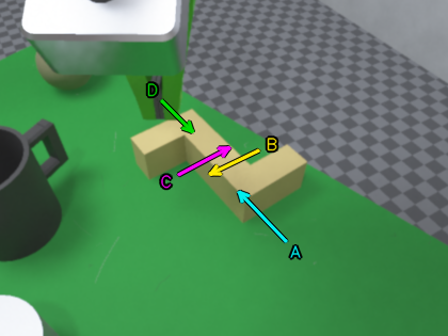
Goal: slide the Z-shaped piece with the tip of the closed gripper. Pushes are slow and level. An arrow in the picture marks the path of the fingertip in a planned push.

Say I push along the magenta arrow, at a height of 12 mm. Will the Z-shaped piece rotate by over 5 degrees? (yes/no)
yes
